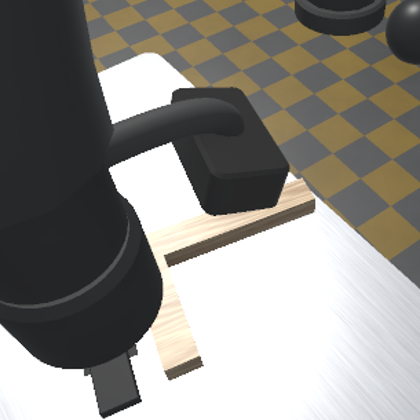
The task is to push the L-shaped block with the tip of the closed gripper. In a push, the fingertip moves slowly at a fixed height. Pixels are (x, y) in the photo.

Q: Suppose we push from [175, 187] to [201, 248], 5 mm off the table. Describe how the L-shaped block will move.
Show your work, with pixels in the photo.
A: In the photo, it goes mostly down.
The center of mass is at [204, 255].
The push's line passes through the center of mass.
Pushing down, through the center of mass, slides it with almost no turn.
Answer: It slides along with almost no turn.
